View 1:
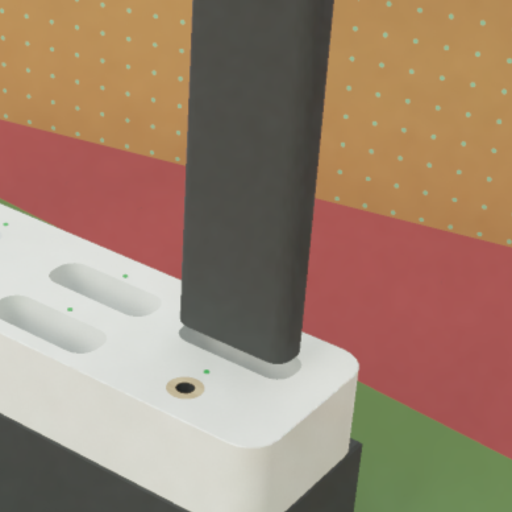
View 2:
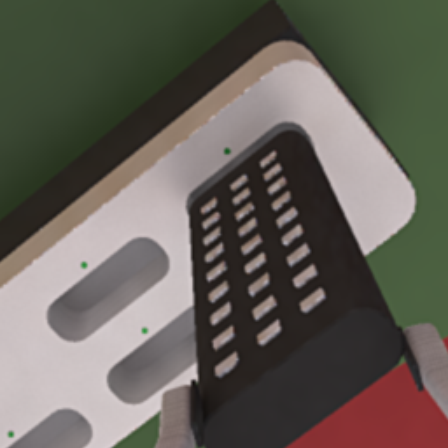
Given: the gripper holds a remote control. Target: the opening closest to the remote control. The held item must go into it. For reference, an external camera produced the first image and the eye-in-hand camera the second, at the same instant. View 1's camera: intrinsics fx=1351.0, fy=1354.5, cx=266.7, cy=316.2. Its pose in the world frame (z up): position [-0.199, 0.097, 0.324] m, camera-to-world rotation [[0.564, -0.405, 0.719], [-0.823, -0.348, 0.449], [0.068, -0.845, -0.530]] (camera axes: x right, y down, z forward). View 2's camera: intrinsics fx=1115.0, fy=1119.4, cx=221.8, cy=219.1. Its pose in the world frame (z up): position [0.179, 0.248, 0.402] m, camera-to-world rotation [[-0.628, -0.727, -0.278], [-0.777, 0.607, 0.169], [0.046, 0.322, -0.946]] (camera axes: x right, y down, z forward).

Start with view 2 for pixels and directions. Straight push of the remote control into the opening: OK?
Yes. It's lined up and straight, so push it straight in.
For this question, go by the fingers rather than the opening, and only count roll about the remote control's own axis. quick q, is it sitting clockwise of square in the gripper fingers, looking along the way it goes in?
no
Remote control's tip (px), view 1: (239, 335)
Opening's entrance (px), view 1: (239, 348)
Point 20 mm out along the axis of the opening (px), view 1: (243, 293)
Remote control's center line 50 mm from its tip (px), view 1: (249, 189)
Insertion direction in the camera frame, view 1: [-0.07, 0.85, 0.53]
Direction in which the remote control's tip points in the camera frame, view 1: [-0.07, 0.85, 0.53]
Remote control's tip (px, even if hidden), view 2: (251, 184)
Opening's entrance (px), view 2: (249, 178)
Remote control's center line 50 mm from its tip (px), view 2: (266, 245)
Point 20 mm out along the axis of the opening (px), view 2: (255, 199)
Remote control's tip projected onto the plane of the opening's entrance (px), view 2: (250, 179)
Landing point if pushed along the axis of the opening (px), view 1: (238, 348)
